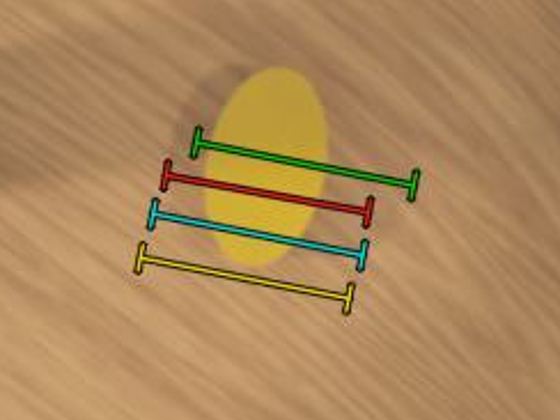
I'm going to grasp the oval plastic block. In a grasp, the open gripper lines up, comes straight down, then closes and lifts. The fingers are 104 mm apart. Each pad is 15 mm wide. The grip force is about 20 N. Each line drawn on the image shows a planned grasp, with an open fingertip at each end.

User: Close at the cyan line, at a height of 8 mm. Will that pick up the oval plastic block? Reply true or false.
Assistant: true
